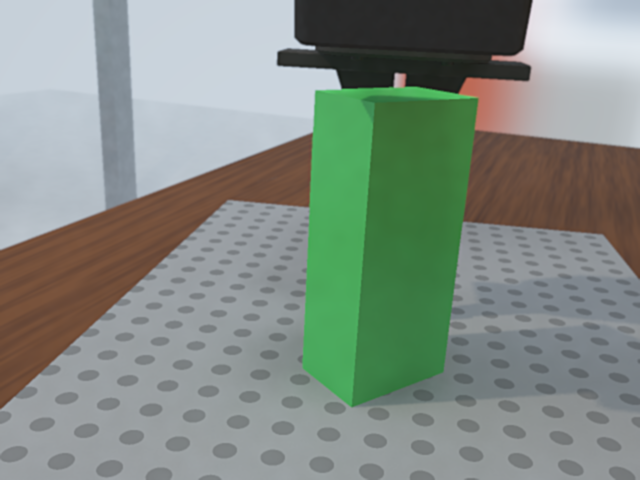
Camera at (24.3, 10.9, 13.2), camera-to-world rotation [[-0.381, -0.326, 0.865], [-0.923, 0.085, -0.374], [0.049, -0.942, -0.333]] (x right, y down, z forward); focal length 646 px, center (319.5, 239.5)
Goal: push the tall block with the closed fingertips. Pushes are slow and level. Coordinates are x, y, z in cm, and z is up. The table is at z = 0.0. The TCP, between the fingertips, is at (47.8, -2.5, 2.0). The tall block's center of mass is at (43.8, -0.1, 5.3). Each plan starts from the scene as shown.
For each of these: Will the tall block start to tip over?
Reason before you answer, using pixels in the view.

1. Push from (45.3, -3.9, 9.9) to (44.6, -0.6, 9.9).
Center of mass: (384, 242)
Path: (461, 108) to (395, 112)
The push is 9.9 cm up, and the edge of the base is 2.4 cm past the center of mass.
Tipping takes table friction over about 0.2, and most tables have more.
Answer: Yes.

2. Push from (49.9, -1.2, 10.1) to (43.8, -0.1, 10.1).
Center of mass: (384, 242)
Path: (347, 88) to (396, 110)
The push is 10.1 cm up, and the edge of the base is 1.8 cm past the center of mass.
Tipping takes table friction over about 0.2, and most tables have more.
Answer: Yes.
